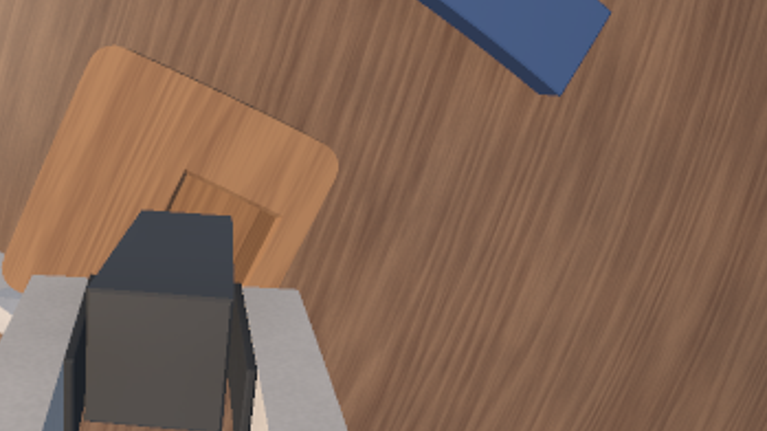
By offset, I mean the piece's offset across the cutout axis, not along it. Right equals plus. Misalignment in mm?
-5.8 mm

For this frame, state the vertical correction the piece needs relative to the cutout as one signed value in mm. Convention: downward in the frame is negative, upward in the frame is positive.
+2.4 mm

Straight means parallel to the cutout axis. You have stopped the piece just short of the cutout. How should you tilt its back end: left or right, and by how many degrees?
Right, 2°

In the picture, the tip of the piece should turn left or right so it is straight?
left

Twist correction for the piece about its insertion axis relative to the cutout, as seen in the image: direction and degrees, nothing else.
clockwise 22°

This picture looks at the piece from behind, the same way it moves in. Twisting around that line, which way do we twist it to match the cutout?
Clockwise.
